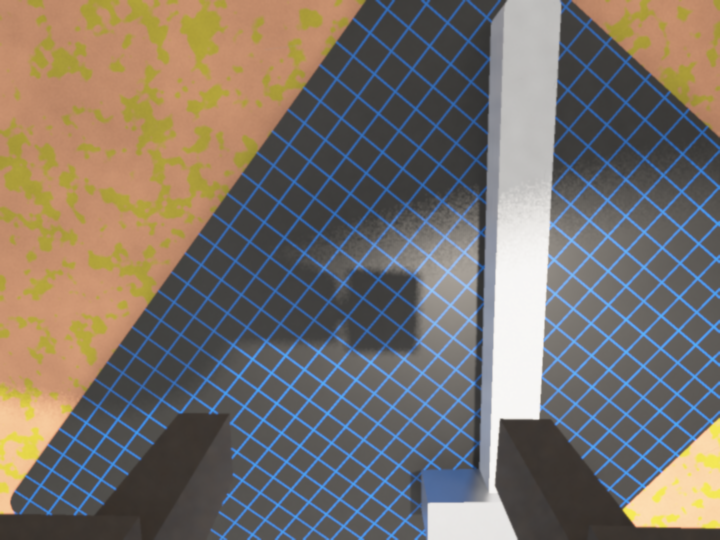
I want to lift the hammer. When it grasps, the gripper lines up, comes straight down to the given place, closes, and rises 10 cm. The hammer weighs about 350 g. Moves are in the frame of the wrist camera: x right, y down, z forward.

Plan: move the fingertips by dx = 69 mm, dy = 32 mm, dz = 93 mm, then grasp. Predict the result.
It's held firmly, and lifts cleanly.

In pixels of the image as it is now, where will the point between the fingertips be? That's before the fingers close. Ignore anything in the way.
(508, 433)
